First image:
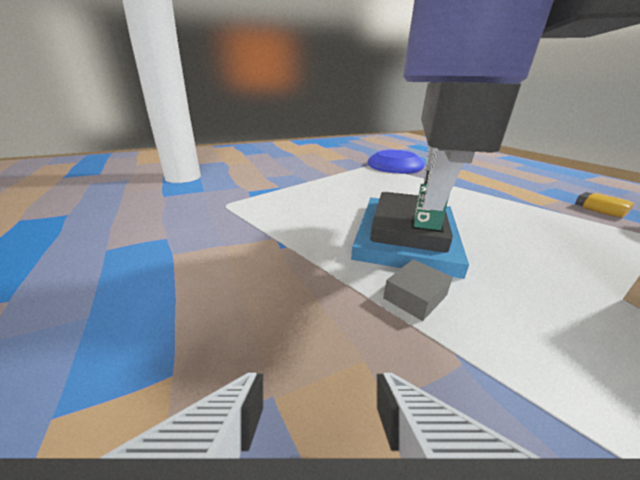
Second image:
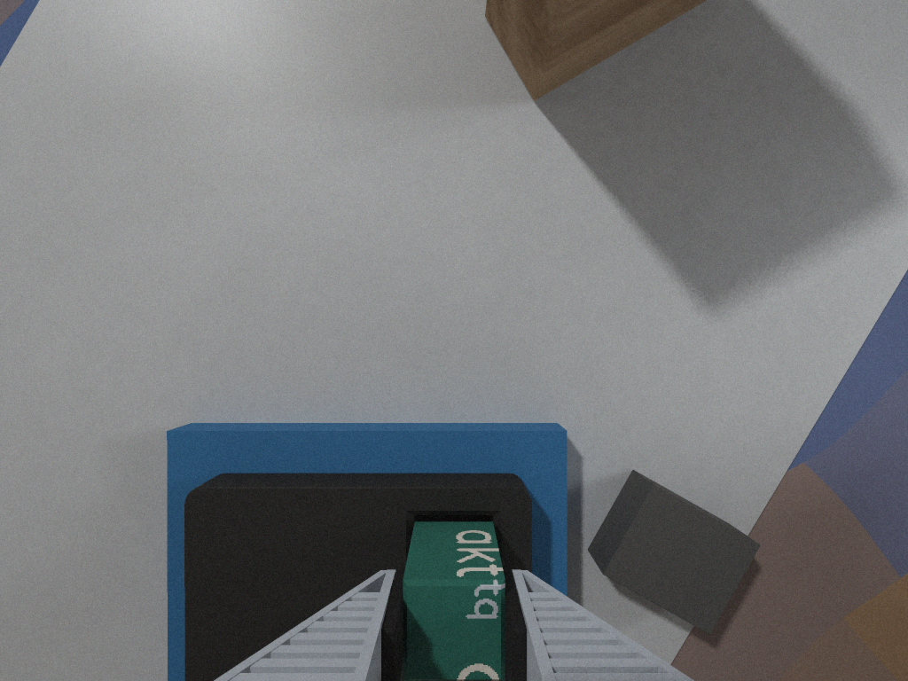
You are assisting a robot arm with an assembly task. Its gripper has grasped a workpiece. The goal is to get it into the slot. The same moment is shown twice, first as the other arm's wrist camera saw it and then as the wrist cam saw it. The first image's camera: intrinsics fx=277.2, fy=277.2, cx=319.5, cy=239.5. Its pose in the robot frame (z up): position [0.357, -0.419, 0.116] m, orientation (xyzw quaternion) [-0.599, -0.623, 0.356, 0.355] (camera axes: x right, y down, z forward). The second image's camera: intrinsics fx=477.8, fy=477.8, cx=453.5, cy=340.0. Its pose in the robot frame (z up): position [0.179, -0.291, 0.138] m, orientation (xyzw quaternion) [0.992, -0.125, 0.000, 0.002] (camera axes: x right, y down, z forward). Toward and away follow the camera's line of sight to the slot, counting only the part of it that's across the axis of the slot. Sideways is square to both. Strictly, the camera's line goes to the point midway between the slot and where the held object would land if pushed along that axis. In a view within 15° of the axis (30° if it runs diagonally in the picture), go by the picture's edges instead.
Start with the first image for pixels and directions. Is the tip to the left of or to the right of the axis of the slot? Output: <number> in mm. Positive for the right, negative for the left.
0

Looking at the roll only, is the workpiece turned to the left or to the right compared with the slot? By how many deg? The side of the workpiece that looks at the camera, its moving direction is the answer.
0°

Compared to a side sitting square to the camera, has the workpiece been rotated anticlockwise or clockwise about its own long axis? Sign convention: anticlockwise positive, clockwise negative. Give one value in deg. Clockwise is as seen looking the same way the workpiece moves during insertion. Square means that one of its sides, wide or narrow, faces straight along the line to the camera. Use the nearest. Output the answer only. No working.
7

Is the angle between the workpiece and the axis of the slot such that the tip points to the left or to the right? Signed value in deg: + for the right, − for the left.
0

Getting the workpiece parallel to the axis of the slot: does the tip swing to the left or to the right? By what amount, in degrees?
0°
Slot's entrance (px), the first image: [426, 224]
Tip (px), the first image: [426, 223]
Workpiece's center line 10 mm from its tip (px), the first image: [429, 211]
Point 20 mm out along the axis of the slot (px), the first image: [432, 199]
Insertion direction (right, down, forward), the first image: [-0.02, 0.87, 0.50]
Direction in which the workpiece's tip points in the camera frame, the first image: [-0.01, 0.87, 0.49]
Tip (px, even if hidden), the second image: [453, 559]
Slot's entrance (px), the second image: [453, 558]
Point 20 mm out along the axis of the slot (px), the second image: [453, 604]
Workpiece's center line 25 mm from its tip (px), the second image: [454, 621]
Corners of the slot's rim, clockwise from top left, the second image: [413, 517], [494, 517], [494, 598], [413, 598]
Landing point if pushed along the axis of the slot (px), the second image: [453, 558]
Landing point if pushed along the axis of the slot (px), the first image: [426, 224]
